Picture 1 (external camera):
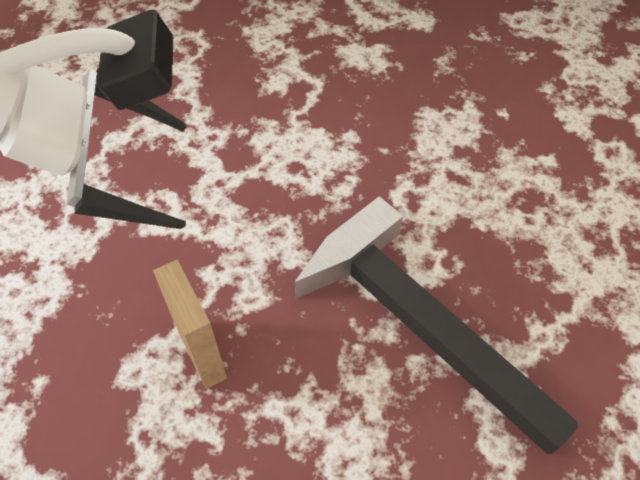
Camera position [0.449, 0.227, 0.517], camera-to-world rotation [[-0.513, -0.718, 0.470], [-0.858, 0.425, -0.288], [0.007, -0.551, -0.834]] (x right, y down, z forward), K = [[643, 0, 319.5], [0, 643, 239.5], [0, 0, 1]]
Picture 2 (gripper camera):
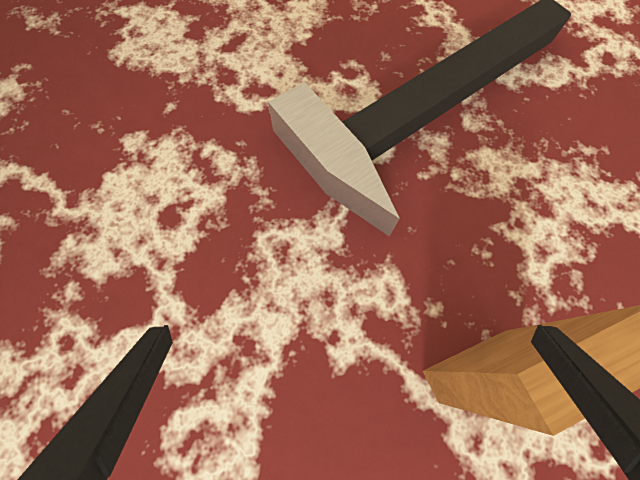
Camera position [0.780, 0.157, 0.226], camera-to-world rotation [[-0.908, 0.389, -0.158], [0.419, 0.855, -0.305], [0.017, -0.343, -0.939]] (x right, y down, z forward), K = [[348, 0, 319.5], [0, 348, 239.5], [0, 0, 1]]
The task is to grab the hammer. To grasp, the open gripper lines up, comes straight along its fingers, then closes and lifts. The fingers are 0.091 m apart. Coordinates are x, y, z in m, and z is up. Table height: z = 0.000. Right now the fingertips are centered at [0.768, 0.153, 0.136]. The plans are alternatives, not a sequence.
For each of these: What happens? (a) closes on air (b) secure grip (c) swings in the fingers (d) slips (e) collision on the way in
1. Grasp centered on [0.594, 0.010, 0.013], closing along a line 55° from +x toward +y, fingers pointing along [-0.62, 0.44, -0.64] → d
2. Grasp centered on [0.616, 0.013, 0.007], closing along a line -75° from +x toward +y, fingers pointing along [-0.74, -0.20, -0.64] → c
